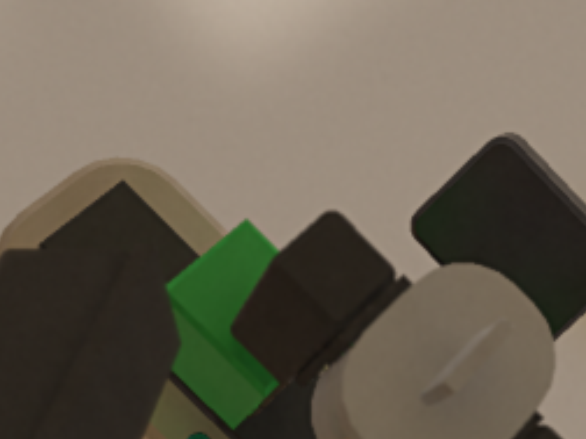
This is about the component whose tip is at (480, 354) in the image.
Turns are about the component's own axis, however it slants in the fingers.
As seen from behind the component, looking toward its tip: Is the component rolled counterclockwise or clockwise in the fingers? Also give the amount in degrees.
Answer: 1° clockwise
